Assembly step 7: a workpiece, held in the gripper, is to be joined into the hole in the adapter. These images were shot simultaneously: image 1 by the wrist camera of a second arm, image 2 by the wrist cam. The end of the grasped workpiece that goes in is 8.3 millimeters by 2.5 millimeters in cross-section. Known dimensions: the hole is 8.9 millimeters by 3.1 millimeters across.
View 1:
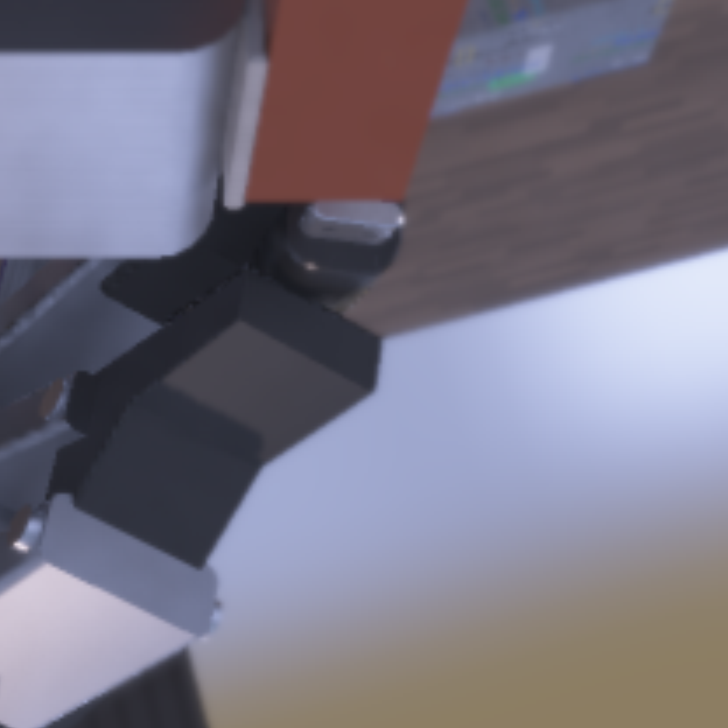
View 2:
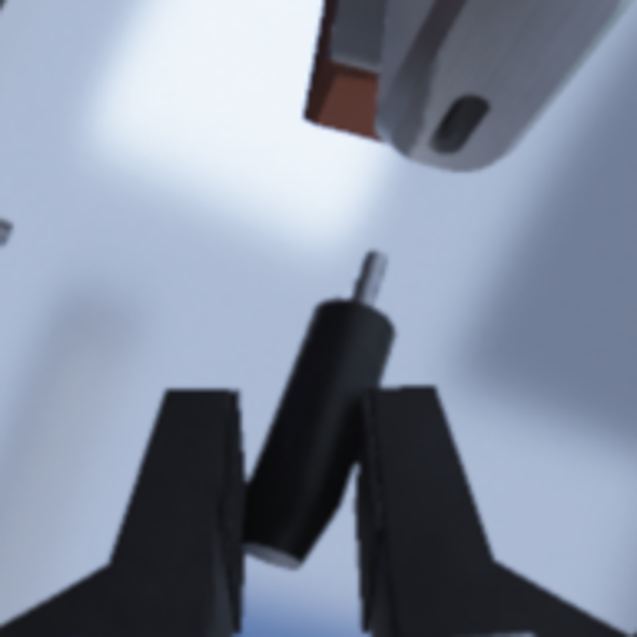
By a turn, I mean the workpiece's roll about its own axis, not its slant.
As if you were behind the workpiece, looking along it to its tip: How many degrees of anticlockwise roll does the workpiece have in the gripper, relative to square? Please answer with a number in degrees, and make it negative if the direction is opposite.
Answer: -9
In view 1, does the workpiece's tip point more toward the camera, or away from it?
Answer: Toward
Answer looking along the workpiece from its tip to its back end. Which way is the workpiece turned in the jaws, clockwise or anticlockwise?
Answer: Anticlockwise
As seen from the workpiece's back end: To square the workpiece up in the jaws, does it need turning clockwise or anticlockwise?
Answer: Anticlockwise
